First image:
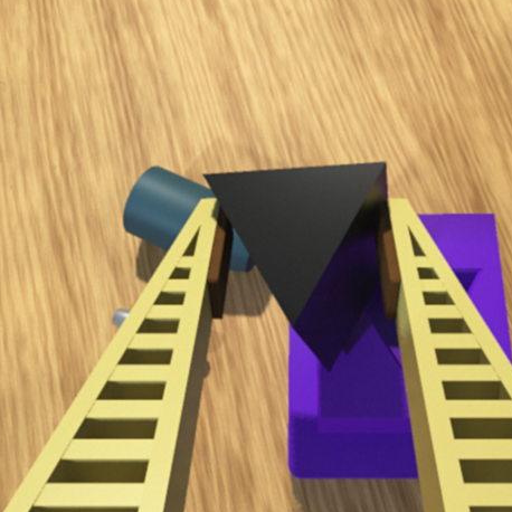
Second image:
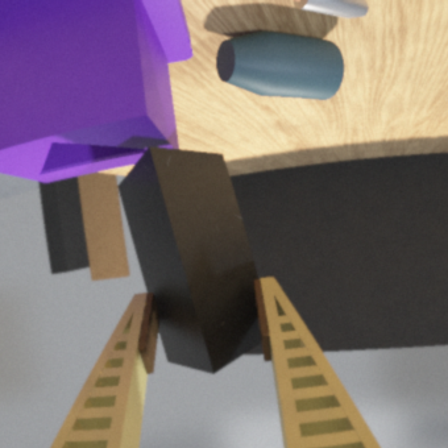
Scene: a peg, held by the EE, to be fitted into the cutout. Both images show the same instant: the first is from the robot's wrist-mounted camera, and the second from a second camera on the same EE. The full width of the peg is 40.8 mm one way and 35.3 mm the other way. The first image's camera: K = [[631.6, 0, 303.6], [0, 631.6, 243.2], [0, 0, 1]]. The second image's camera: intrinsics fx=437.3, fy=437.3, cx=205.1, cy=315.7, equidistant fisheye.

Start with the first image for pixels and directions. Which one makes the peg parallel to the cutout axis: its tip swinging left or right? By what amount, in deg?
7 deg left
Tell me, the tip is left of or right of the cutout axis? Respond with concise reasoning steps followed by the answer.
Tip at [328, 297], cutout at [413, 309]
Gap along the axis ≈ 7.2 mm
Pushed straight in, it lands at [327, 303]
Its miss has a component of 82.9 px left
Scale that way ≈ 3.11 px/mm
Offset = 82.9 / 3.11 = 26.7 mm
Final answer: Left
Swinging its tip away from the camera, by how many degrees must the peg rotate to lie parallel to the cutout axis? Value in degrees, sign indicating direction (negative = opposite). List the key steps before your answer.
Tip at [328, 297]
50 mm back along its center line: [305, 246]
If it were straight, that would be at [335, 234]
The difference has a component of 19.8 px closer to the camera
At about 3.86 px/mm, that's 19.8 / 3.86 = 5.1 mm
Its rear end leans asin(5.1 / 50) = 6° that way, so its tip points farther from the camera
Final answer: -6
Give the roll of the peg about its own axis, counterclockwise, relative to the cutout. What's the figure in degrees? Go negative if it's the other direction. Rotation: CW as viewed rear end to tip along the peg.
0
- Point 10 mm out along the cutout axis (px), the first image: [418, 300]
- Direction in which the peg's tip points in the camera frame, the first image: [0.15, 0.32, 0.93]
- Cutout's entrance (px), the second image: [83, 156]
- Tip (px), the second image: [163, 162]
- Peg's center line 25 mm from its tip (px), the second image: [183, 232]
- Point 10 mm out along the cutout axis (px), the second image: [86, 184]
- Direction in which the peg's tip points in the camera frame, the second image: [-0.27, -0.96, -0.11]
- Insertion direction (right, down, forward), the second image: [-0.13, -0.97, -0.18]
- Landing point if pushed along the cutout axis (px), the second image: [161, 142]
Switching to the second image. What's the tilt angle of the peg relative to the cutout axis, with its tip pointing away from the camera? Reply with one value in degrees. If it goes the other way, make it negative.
5
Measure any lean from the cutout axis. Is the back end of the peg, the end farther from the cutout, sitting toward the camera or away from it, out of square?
Toward the camera
